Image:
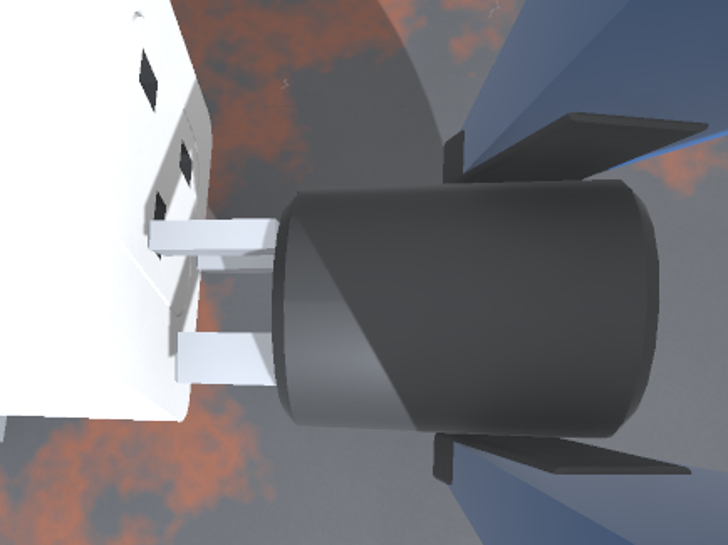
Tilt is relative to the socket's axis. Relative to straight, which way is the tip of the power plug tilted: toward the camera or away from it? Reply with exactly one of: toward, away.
away
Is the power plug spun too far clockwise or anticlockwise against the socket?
anticlockwise
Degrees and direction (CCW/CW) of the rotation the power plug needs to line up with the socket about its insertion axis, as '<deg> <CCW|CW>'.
16 CW
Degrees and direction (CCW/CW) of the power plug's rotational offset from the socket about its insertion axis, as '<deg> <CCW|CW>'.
16 CCW
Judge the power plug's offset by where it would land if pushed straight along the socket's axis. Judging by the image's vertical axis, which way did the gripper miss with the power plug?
Down
